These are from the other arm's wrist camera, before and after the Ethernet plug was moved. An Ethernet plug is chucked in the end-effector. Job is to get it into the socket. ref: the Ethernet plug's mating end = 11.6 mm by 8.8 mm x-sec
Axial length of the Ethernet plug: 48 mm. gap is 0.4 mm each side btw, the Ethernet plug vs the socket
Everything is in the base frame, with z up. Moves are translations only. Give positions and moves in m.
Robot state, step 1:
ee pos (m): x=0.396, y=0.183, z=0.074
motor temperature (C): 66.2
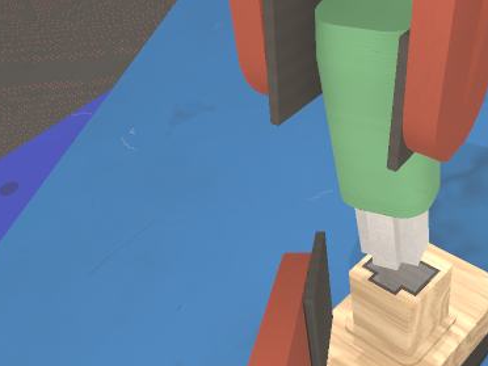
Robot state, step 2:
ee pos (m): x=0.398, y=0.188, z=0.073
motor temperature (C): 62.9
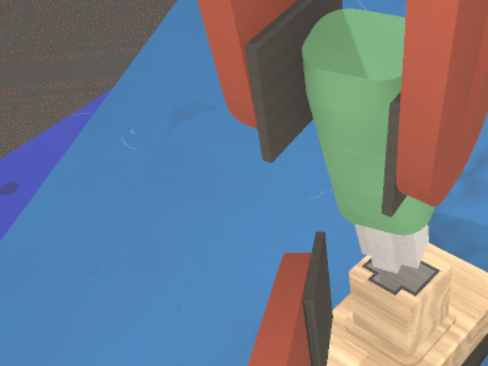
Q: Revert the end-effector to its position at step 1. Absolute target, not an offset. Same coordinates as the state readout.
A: x=0.396, y=0.183, z=0.074
